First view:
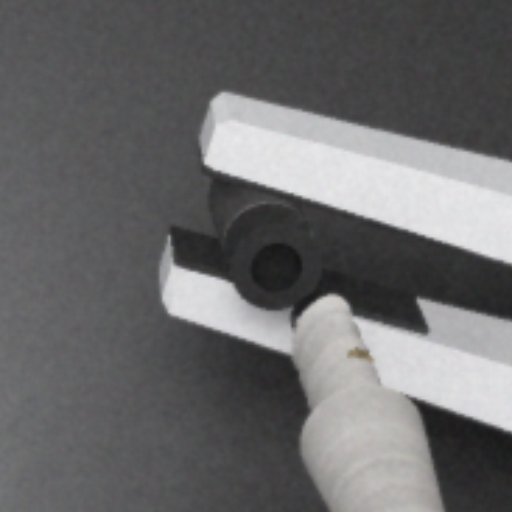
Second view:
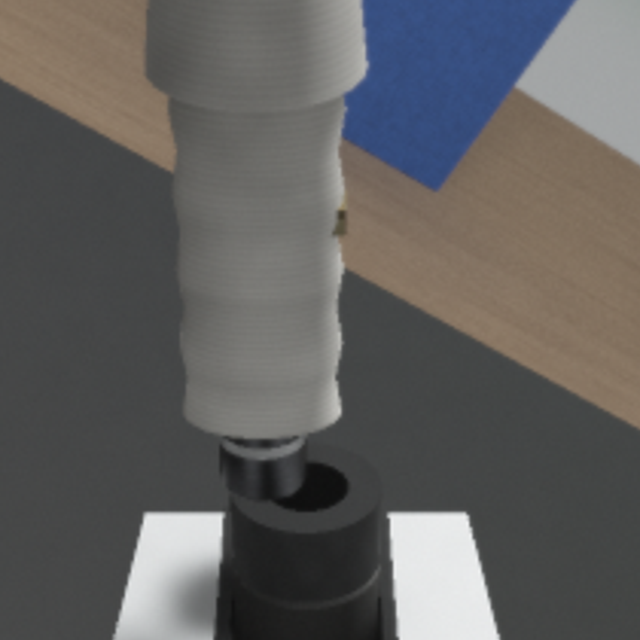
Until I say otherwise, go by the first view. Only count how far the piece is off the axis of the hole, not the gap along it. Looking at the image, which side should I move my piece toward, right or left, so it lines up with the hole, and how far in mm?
Left, 2.2 mm
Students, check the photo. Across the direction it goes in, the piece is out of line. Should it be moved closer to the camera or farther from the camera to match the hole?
Closer
